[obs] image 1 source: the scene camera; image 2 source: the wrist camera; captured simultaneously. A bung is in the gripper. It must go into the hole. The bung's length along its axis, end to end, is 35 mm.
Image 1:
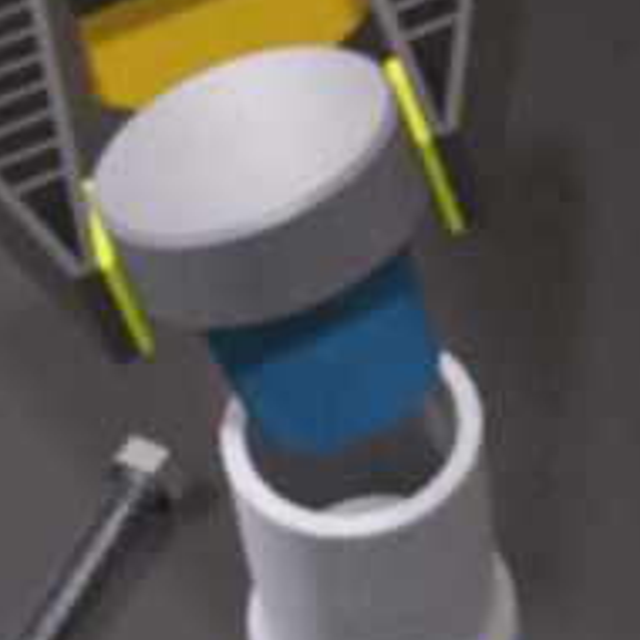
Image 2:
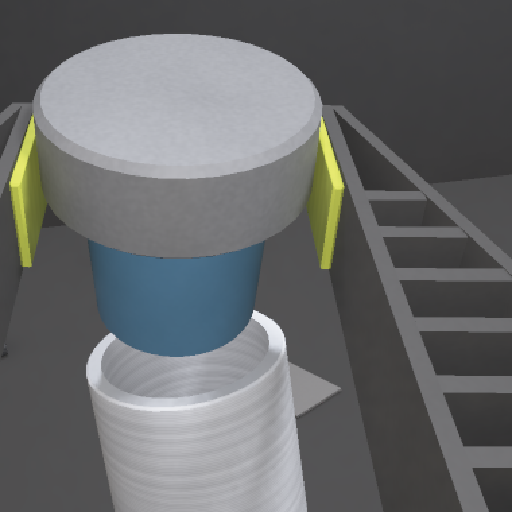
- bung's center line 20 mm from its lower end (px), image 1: (287, 248)
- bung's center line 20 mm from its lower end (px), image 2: (176, 189)
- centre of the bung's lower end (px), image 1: (344, 381)
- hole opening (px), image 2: (184, 348)
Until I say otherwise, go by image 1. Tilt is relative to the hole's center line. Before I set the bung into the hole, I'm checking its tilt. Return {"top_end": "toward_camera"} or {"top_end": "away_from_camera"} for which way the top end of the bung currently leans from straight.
{"top_end": "away_from_camera"}
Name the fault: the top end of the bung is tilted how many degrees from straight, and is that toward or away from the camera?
17.4 degrees away from the camera
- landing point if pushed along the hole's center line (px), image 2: (184, 348)
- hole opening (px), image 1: (351, 425)
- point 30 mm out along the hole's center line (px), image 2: (153, 164)
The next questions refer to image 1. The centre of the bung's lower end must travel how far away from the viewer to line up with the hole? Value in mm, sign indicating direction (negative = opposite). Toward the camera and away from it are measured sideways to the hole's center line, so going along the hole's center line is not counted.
0.1
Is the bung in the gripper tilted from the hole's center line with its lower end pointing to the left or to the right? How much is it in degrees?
11.3 degrees right
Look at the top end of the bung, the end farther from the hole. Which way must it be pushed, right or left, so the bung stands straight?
Right
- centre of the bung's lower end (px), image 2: (175, 296)
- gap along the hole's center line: 9.0 mm
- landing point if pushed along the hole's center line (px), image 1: (351, 426)
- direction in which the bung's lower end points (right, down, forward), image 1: [0.31, 0.74, 0.59]
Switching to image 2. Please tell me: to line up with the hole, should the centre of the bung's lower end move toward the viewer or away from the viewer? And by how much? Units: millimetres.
0.1 mm toward
